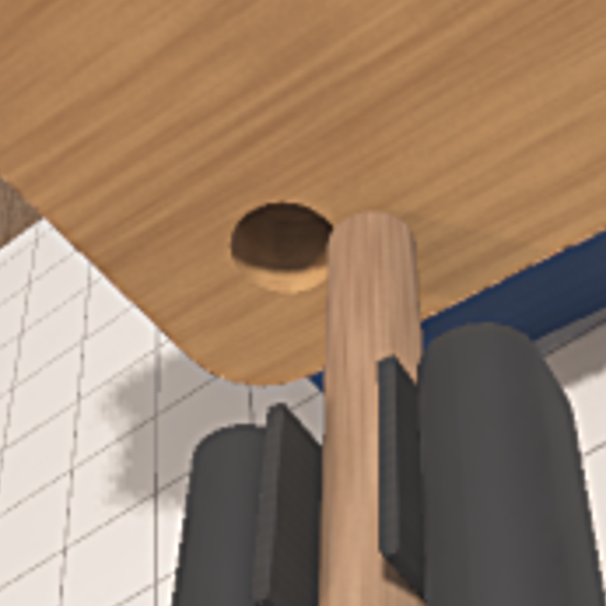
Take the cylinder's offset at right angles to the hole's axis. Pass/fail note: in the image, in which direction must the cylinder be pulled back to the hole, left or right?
Left
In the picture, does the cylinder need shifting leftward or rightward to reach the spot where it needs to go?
It needs shifting leftward.
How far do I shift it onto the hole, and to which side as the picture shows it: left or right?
10.6 mm to the left
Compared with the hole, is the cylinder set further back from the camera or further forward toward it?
Further forward
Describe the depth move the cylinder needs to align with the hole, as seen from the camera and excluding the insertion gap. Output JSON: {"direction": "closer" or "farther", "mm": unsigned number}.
{"direction": "farther", "mm": 1.7}
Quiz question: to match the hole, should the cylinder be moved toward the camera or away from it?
Away from it
